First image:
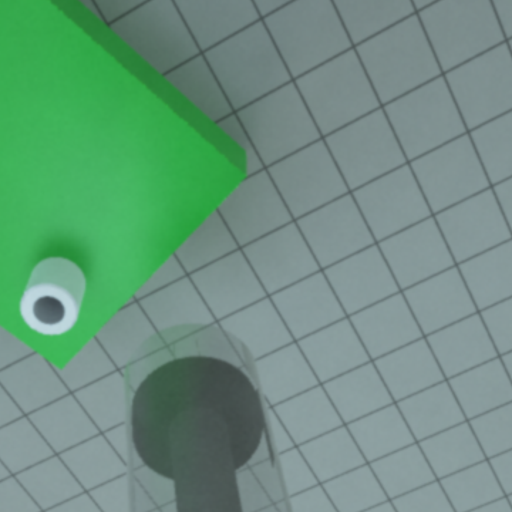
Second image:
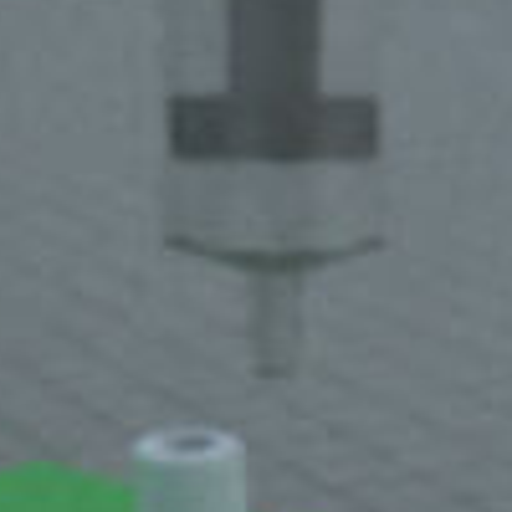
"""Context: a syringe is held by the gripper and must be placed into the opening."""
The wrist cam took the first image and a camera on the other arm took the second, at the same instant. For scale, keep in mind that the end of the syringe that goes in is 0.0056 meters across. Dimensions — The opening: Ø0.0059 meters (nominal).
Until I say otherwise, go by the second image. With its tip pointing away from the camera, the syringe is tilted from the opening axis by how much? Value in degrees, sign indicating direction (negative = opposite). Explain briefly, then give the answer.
If it were straight, the syringe would be seen about 76° from end-on
It's seen about 82° from end-on
Its rear end leans 82 - 76 = 6° away from the camera, so its tip points toward the camera
So: -6
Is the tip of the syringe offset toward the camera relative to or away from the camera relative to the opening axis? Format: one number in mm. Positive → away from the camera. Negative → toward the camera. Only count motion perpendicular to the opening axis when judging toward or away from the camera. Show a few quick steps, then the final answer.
The second image: tip at (275, 374), opening at (186, 443)
The first image: tip at (185, 342), opening at (48, 310)
Let g be the gap along the axis, d the offset away from the second image's camera, and s the offset to the right in the second image
s ≈ 9.1 mm
In the second image it looks 6.7 mm out along the axis: 0.96 g + 0.27 d - 0.01 s = 6.7
In the first image it looks 25.3 mm across the axis (right is positive): 0.88 d + 0.47 s = 25.3
Solving: g = 0.4 mm, d = 23.9 mm
So: 23.9
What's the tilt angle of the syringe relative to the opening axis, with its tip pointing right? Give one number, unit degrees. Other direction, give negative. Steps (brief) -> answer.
Tip at (275, 374)
30 mm back along its center line: (274, 79)
If it were straight, that would be at (262, 81)
The difference has a component of 12.4 px right
At about 9.93 px/mm, that's 12.4 / 9.93 = 1.2 mm
Its rear end leans asin(1.2 / 30) = 2° that way, so its tip points left
So: -2
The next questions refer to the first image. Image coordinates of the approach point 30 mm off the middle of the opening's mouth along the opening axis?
(19, 399)
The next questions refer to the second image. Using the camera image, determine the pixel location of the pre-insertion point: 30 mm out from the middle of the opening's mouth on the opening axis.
(168, 124)
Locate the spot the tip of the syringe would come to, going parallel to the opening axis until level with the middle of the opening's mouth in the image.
(275, 378)
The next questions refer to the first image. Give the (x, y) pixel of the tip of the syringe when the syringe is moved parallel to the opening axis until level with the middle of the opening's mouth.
(185, 341)
